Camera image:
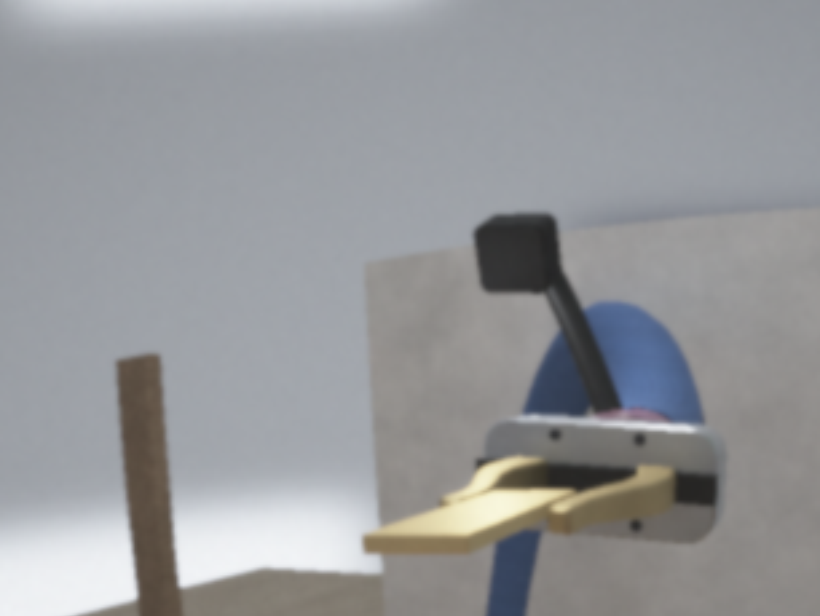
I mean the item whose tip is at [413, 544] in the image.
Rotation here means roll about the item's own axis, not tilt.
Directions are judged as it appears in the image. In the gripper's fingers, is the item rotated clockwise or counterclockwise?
counterclockwise

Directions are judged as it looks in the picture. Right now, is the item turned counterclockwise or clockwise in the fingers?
counterclockwise

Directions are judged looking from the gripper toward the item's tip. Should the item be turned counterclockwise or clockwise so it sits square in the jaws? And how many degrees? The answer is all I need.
counterclockwise, 5 degrees

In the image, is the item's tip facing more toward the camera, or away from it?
toward
